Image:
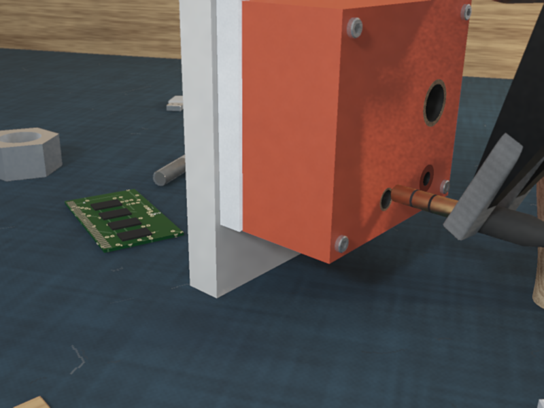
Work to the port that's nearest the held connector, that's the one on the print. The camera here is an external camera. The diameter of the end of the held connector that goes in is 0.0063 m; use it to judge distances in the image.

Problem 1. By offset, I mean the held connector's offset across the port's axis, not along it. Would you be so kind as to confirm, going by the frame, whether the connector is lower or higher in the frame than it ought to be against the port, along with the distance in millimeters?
Higher, 3.1 mm
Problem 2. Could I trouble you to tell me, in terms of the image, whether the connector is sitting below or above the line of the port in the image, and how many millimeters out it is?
Above, 3.1 mm
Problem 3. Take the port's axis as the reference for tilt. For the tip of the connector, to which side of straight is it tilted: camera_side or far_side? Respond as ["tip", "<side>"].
["tip", "far_side"]
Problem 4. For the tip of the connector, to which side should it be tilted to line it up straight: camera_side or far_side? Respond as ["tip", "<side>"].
["tip", "camera_side"]
